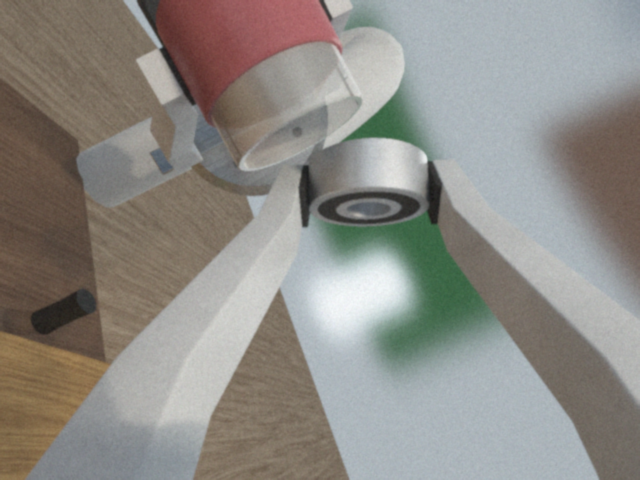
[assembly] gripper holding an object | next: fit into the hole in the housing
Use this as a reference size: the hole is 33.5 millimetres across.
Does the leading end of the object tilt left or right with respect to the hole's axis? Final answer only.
right
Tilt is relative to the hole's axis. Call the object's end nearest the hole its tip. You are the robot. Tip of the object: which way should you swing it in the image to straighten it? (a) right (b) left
b
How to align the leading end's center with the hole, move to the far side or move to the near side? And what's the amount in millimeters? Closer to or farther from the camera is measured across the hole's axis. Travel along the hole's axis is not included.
10.4 mm to the near side
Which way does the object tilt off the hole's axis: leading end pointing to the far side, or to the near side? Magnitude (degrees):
20° to the far side
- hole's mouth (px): (301, 136)
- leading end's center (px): (366, 166)
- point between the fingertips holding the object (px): (366, 181)
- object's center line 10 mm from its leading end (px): (367, 199)
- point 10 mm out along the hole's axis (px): (319, 170)
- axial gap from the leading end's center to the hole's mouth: 14.3 mm
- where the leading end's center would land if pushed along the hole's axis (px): (343, 122)
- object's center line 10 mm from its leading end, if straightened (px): (383, 197)
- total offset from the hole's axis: 15.7 mm
